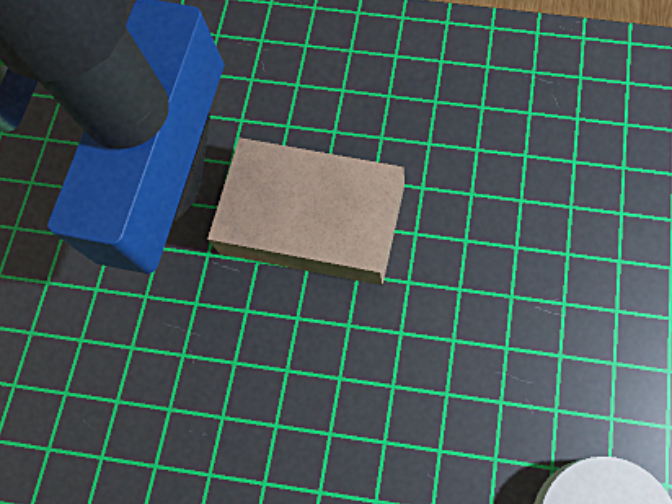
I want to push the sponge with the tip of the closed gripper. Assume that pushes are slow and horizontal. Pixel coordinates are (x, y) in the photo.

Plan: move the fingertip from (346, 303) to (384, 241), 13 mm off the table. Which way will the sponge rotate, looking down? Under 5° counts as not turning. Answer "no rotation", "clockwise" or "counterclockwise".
counterclockwise
